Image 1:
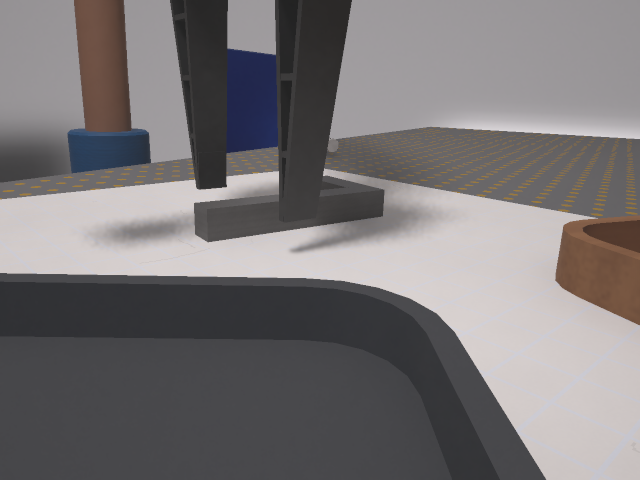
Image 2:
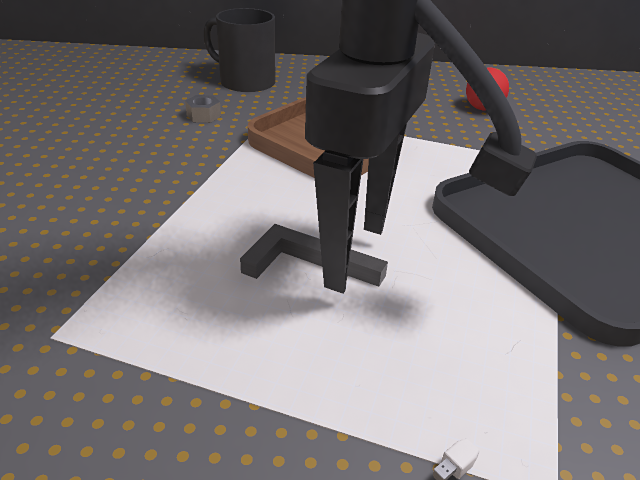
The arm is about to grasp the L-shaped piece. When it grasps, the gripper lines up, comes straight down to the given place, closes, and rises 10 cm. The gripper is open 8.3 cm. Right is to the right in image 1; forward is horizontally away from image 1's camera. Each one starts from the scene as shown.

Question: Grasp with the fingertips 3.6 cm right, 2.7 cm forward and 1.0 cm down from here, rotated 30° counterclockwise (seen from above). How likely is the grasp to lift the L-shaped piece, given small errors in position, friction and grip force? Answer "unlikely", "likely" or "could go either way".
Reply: likely

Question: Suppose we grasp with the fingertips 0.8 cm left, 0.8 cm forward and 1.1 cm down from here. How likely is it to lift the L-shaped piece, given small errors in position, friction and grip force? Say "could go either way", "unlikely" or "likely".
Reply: likely

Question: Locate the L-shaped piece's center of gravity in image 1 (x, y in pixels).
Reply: (309, 205)

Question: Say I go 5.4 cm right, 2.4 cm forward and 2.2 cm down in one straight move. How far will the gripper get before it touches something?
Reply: About 4.6 cm

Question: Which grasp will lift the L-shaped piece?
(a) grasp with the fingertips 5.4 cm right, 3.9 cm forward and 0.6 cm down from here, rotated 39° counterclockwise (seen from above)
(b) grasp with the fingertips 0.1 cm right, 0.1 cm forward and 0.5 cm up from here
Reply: (a)

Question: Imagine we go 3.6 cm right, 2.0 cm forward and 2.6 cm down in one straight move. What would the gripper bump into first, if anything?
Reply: The table
